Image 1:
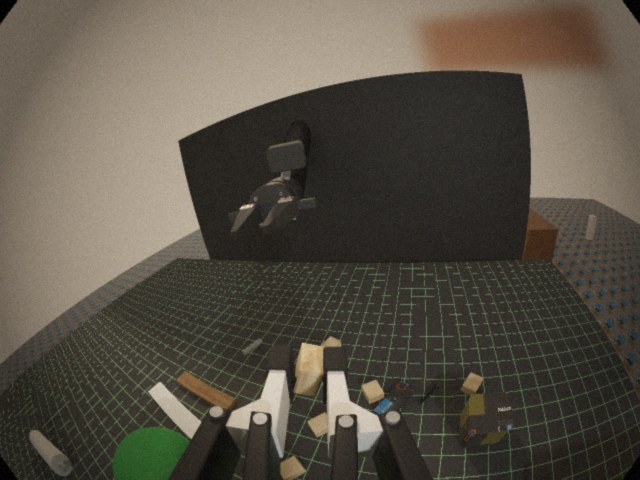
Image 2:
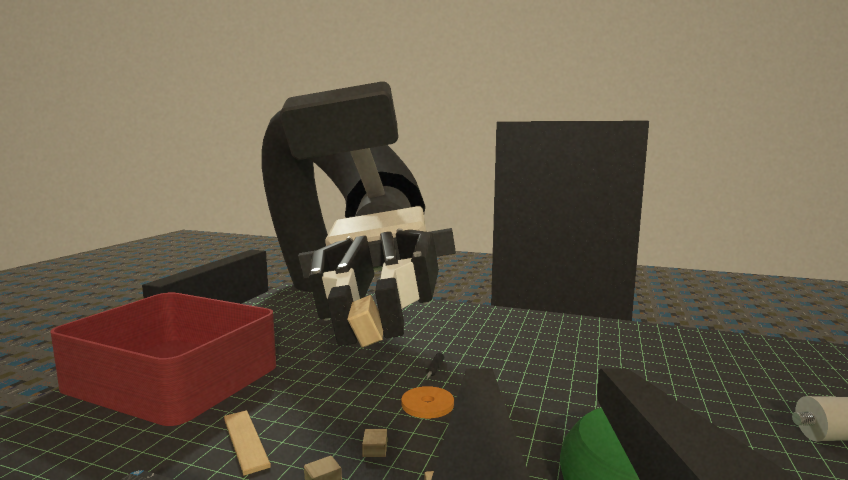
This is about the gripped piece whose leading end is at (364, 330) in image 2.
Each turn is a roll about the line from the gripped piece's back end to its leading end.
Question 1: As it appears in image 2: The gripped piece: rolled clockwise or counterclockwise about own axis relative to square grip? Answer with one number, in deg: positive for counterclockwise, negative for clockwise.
13
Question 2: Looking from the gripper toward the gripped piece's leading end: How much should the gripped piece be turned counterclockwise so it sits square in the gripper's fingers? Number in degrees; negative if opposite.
13
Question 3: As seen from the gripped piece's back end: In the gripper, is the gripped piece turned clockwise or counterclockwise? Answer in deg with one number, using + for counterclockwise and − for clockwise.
-13
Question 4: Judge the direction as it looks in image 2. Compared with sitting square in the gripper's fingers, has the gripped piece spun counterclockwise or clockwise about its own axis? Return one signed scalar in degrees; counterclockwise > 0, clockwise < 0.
13
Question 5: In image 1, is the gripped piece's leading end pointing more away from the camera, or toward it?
away
